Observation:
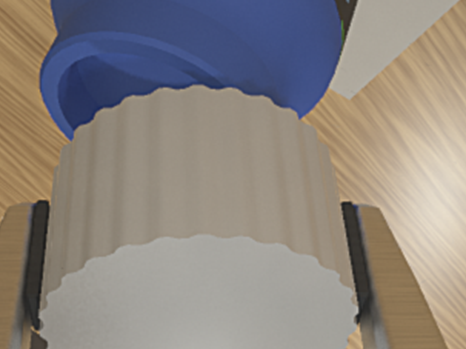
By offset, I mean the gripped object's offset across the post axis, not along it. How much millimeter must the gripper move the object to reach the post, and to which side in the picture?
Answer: 11.4 mm to the left
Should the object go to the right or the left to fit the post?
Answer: It should go to the left.
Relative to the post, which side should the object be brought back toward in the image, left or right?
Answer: Left
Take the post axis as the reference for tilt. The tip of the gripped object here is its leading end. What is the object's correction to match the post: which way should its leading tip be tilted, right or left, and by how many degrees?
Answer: Right, 17 degrees
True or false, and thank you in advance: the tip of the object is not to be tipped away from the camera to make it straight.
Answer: True
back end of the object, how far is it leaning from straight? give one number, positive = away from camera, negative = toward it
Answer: -12°
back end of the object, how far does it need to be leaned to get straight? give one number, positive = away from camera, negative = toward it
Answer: +12°
